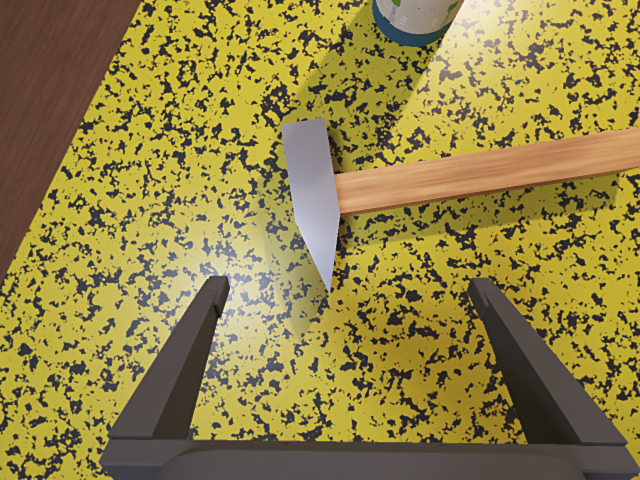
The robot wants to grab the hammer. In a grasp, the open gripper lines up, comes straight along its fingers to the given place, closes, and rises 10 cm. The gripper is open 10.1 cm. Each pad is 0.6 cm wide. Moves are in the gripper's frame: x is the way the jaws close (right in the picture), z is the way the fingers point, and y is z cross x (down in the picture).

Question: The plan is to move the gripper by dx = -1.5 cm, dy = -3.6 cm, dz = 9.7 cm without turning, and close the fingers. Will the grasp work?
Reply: No.

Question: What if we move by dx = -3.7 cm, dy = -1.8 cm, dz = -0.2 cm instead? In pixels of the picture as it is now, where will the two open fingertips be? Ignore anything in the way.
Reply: (126, 252) and (384, 253)

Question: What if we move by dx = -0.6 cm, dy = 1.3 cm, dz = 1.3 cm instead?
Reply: (227, 282) and (439, 284)
